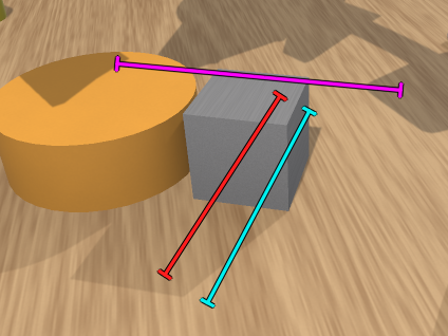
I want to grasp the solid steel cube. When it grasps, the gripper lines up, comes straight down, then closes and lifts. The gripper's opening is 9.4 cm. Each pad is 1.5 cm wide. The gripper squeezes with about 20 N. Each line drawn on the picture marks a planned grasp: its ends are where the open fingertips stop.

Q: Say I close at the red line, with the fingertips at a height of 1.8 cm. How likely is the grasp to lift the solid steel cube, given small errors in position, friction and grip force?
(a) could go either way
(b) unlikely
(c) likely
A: c
